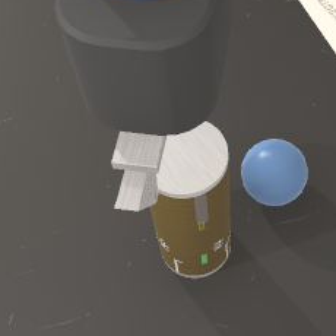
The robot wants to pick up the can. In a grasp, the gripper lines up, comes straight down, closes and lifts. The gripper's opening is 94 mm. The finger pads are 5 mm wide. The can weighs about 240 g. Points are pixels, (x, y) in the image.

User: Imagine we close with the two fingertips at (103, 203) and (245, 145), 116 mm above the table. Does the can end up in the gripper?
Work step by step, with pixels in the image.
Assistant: Way in: clear.
The fingers overlap it by 18 mm from their tips.
Width at the pads: 53 mm
Once gripped, the pads press on it head-on.
Weight: about 240 g
Center of mass: (190, 204), 1 mm horizontally from the middle of where it's gripped
The pads can hold that.
Answer: Yes.
